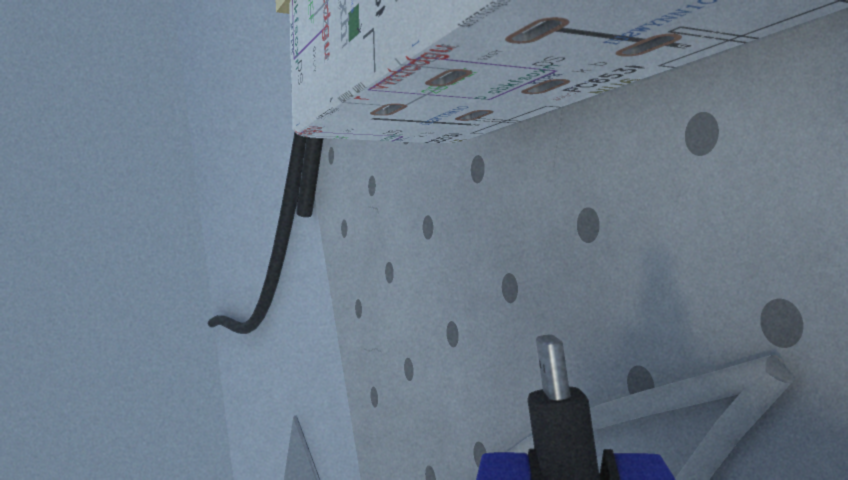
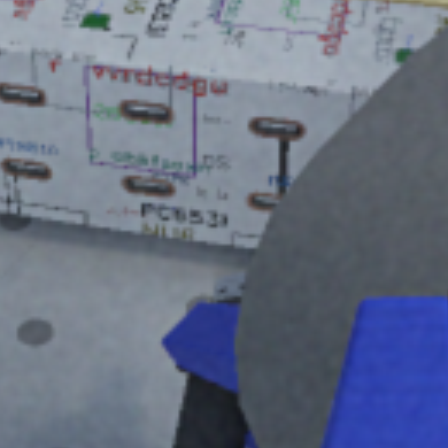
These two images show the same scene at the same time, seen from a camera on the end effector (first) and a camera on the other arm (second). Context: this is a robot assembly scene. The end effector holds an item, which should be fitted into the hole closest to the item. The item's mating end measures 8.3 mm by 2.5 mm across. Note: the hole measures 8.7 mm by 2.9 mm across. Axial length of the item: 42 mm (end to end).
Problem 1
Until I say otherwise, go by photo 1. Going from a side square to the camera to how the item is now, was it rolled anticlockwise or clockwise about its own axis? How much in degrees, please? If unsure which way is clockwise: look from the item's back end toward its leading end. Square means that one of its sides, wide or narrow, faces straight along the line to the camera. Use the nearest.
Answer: 7 degrees clockwise
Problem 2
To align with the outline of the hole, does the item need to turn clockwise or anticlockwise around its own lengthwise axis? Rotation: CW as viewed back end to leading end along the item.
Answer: Clockwise
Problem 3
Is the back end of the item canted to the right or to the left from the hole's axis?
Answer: Right
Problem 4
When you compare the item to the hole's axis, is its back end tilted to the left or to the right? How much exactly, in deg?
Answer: 6 degrees right
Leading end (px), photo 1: (548, 338)
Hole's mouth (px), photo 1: (536, 30)
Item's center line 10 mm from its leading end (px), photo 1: (559, 419)
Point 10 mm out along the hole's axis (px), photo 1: (539, 109)
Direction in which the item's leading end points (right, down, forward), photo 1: [-0.13, -0.99, 0.04]
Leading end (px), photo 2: (239, 277)
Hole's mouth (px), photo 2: (277, 128)
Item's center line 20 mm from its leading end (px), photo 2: (221, 377)
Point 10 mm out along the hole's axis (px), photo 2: (268, 164)
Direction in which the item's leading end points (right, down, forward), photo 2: [0.15, -0.56, 0.81]
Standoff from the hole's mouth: 38.5 mm
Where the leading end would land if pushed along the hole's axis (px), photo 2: (277, 128)
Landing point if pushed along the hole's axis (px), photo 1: (536, 31)
